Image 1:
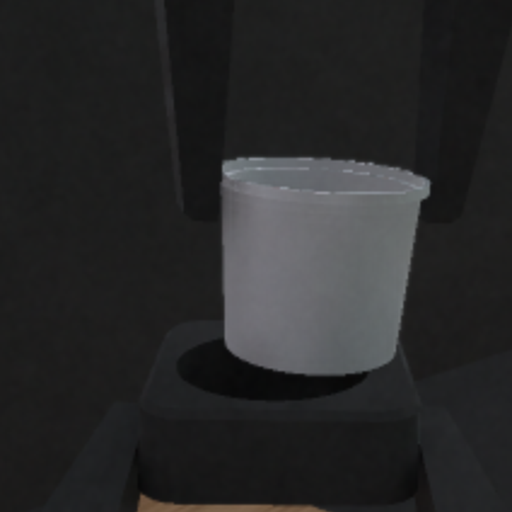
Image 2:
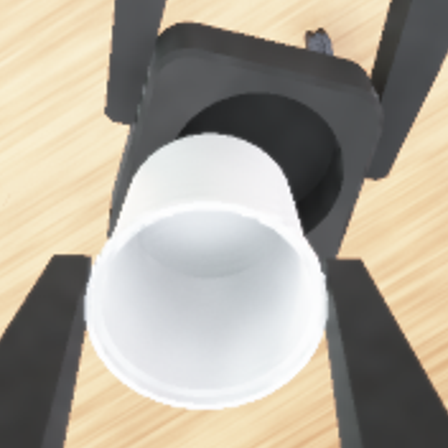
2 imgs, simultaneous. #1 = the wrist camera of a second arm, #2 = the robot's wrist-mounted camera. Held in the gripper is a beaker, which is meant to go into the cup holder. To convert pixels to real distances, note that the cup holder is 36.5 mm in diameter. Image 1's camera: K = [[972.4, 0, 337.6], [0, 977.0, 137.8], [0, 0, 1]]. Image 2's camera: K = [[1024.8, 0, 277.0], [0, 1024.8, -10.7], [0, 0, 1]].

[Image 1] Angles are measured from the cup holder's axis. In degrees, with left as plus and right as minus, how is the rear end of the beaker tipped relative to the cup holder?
-2°
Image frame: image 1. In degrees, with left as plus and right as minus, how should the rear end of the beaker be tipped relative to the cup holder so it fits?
+2°
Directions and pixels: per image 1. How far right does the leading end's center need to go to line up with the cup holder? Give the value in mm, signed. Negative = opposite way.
-7.0
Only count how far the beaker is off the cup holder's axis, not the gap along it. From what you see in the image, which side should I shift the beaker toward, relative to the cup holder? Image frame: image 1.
The left
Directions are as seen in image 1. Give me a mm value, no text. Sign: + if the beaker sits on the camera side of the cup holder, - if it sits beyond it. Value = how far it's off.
-9.6
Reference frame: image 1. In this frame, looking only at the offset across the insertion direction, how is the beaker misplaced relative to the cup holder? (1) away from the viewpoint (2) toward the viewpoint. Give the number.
1
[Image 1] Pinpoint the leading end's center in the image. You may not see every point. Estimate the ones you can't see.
[310, 343]
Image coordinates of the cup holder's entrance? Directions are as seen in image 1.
[273, 364]
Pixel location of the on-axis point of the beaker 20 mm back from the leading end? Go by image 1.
[317, 245]
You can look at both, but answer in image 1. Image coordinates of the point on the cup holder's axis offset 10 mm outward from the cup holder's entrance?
[274, 312]
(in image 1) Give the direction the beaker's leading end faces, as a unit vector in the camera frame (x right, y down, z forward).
[-0.07, 0.99, 0.12]
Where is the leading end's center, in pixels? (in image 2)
[209, 208]
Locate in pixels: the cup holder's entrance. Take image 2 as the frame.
[255, 174]
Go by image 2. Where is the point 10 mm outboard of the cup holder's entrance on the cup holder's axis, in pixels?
[258, 199]
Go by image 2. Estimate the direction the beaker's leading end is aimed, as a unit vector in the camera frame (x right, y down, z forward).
[-0.05, -0.31, 0.95]
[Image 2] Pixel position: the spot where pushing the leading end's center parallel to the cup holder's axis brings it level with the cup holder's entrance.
[209, 206]
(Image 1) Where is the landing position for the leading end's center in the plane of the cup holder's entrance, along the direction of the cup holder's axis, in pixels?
[310, 347]
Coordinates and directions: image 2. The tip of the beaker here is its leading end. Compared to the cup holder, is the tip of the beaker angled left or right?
Right.
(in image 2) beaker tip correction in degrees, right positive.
-2
